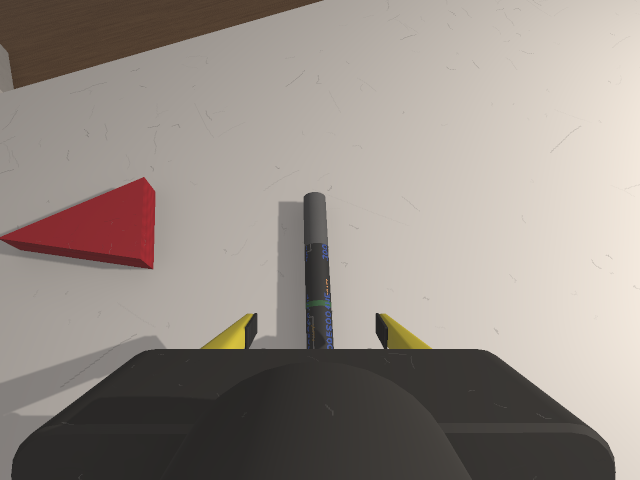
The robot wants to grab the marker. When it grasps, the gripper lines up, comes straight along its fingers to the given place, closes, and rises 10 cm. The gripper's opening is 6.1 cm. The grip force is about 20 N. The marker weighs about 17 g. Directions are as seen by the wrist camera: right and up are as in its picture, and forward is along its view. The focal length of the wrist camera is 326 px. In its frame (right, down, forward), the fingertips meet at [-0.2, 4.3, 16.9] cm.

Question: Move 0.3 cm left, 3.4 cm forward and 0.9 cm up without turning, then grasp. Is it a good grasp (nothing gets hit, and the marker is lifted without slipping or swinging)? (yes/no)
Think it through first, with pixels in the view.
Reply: Open fingertips: [263, 294] and [361, 294]
Their height above the table: 1.1 cm
Way in: clear.
The fingers overlap it by 0.9 cm from their tips.
Width at the pads: 1.5 cm
Once gripped, the pads press on it about 5° from head-on.
Weight: about 17 g
Center of mass: [317, 290]
The pads can hold that.
Answer: yes

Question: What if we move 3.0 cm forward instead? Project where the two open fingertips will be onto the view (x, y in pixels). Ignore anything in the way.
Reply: [267, 310] and [367, 310]

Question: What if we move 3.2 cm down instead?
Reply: [257, 384] and [375, 384]
